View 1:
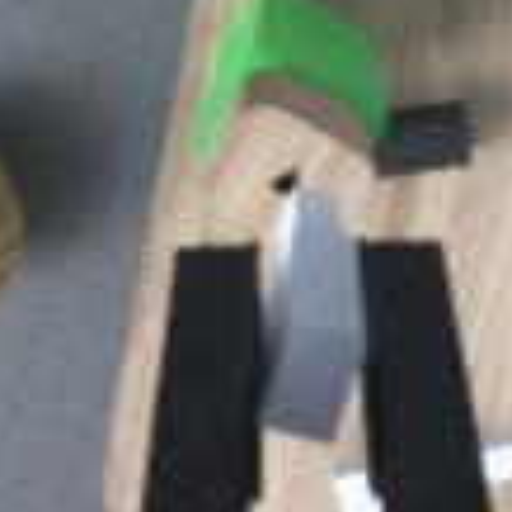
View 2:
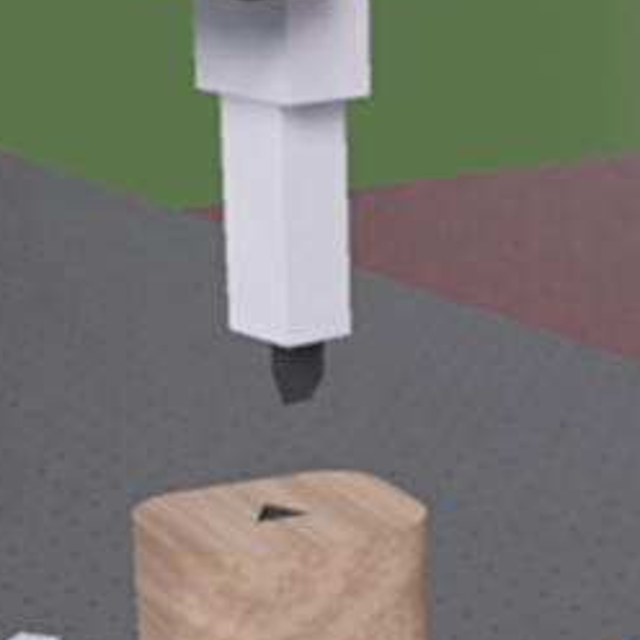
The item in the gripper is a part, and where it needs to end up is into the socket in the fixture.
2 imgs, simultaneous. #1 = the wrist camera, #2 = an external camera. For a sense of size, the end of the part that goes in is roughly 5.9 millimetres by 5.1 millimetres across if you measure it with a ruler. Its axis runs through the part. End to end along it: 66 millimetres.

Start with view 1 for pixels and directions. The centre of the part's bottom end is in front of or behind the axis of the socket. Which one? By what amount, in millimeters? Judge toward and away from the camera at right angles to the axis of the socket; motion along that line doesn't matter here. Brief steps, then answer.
View 1: leading end at [307, 203], socket at [286, 184]
View 2: leading end at [291, 400], socket at [277, 513]
Let g be the gap along the axis, d the offset away from view 1's camera, and s the offset to the right in view 1
s ≈ 3.7 mm
In view 1 it looks 2.9 mm out along the axis: 0.32 g + 0.95 d - 0.02 s = 2.9
In view 2 it looks 11.4 mm out along the axis: 0.95 g - 0.19 d + 0.25 s = 11.4
Solving: g = 10.9 mm, d = -0.5 mm
So: 0.5 mm in front
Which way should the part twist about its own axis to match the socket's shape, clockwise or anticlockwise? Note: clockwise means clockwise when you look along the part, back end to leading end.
Clockwise
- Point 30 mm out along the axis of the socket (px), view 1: [285, 246]
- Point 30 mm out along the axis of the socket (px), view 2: [267, 223]
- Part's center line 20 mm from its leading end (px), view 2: [285, 206]
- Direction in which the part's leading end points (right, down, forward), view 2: [0.00, 0.94, 0.33]
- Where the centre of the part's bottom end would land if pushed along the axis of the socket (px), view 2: [295, 502]
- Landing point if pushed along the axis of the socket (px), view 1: [307, 182]
